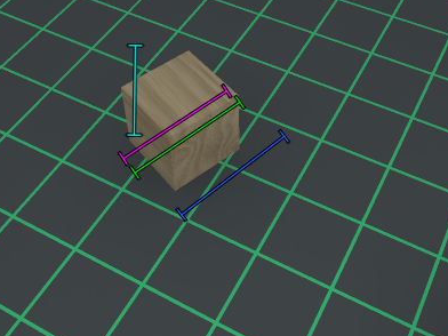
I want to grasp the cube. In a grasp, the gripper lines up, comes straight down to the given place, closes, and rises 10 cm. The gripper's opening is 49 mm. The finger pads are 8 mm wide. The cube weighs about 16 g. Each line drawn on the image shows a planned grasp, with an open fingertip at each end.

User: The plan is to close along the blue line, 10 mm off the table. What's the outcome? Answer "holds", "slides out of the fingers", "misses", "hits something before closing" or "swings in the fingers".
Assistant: misses
